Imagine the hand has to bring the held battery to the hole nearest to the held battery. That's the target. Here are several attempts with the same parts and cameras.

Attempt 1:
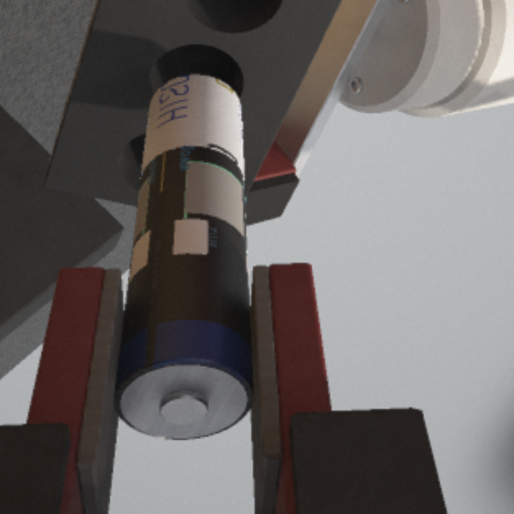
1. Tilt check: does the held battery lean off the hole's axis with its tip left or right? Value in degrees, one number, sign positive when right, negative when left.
0
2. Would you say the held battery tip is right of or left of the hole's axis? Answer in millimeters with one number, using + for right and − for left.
0.0
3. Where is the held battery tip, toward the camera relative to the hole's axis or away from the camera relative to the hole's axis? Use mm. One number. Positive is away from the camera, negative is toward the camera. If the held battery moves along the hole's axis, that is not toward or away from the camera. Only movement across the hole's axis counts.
0.2
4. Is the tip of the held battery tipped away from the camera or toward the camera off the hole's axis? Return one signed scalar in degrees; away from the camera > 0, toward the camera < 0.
0
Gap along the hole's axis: 10.2 mm

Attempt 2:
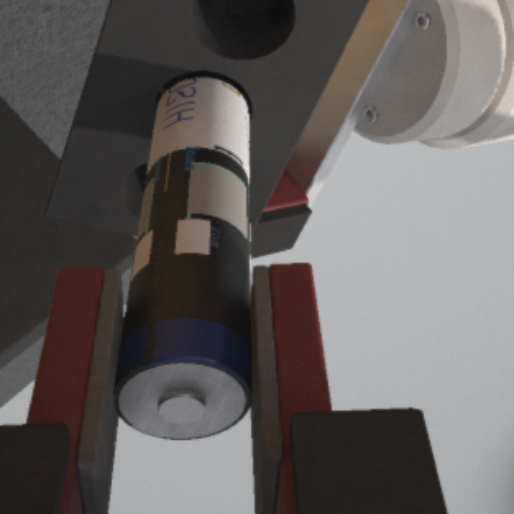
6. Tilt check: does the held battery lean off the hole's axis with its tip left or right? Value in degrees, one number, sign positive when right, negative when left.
0
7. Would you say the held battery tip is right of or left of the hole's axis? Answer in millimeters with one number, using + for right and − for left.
0.0
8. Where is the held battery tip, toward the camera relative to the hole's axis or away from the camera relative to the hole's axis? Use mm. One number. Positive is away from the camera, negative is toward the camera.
-0.2
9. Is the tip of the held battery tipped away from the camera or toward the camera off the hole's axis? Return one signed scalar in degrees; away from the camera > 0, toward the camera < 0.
0
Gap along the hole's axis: 1.2 mm
